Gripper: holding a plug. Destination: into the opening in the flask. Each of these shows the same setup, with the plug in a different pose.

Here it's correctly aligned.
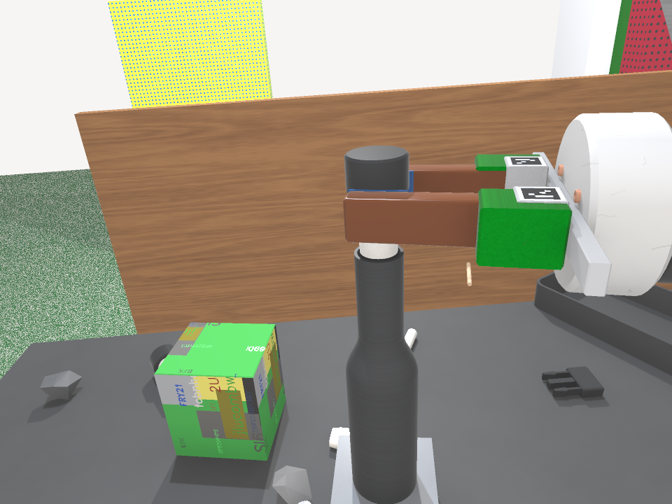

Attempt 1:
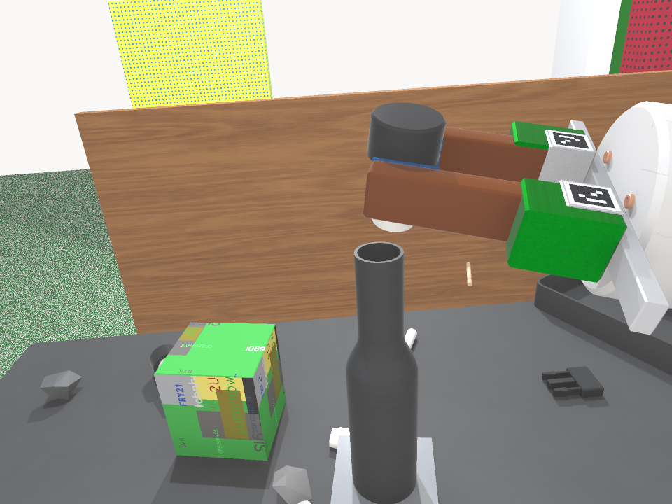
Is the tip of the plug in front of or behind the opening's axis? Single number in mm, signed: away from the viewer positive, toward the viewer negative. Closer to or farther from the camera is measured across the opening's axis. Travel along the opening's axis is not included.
-11.5

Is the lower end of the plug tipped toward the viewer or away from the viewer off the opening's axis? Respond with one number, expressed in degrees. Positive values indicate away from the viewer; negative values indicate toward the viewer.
12

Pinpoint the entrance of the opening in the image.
[378, 251]

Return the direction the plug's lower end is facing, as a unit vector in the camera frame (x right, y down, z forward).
[-0.05, 0.79, 0.61]

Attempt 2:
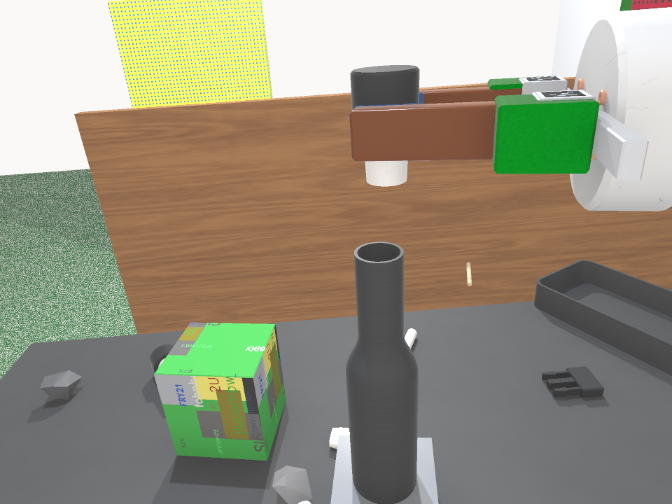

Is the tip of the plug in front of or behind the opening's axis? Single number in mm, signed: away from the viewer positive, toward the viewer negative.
2.9

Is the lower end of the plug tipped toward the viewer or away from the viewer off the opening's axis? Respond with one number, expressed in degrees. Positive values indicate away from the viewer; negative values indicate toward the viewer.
1

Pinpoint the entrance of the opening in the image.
[378, 251]

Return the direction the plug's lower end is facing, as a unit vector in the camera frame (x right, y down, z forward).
[0.06, 0.90, 0.44]
